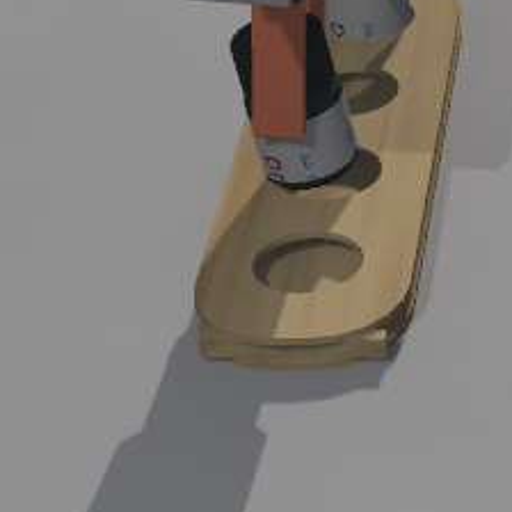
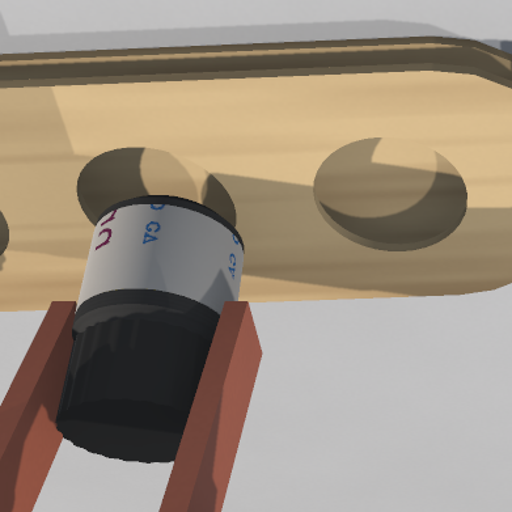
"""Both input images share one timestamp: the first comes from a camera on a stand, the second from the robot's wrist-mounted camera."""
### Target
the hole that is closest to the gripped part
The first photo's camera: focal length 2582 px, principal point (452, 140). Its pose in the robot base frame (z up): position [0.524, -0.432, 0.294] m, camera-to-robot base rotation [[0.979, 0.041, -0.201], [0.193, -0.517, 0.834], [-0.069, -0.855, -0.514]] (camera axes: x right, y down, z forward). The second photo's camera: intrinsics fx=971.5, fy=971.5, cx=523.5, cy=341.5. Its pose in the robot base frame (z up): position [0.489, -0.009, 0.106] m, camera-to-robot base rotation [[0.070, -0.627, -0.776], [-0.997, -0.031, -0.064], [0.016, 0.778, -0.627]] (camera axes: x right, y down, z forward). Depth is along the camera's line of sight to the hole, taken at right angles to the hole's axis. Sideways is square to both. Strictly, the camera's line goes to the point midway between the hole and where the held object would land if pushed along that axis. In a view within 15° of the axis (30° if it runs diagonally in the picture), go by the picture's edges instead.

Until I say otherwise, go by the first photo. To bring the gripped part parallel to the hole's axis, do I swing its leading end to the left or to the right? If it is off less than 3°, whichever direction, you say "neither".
Left
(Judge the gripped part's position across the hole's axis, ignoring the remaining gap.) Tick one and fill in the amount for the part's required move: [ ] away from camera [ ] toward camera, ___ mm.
Away from camera, 1.3 mm
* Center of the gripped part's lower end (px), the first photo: (314, 167)
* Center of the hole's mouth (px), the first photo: (329, 171)
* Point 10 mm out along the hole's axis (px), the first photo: (325, 133)
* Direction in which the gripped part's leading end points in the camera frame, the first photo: [0.21, 0.83, 0.51]
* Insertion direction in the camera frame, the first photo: [0.07, 0.86, 0.51]
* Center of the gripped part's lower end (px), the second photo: (173, 231)
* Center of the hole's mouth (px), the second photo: (158, 206)
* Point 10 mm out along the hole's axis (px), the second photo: (143, 254)
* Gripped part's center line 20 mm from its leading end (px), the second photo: (153, 342)
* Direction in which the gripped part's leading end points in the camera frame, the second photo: [-0.04, -0.86, 0.51]
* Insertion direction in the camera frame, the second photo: [-0.02, -0.78, 0.63]
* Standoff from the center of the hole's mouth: 2.3 mm
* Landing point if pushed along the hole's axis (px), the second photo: (176, 220)
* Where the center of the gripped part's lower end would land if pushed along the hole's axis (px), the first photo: (315, 176)
